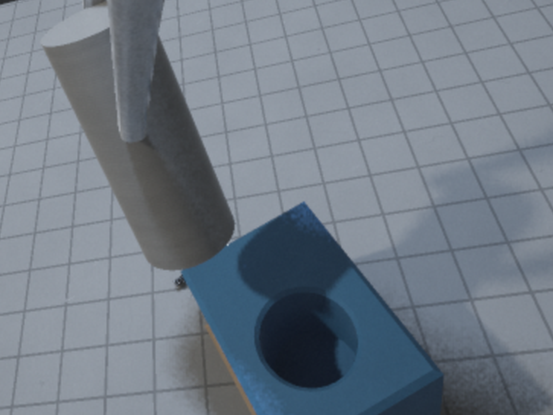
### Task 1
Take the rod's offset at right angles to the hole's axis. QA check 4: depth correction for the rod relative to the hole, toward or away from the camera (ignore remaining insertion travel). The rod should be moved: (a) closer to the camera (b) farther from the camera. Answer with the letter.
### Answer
a

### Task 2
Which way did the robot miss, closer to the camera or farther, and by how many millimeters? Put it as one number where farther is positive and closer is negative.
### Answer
+19.8 mm

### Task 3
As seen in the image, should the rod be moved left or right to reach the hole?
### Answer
Right

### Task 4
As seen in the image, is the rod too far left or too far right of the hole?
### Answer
Too far left

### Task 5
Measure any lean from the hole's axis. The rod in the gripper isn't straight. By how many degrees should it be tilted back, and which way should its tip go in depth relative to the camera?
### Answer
22°, tip away from the camera

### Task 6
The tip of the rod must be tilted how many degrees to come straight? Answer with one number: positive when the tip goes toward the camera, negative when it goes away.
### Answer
-22°
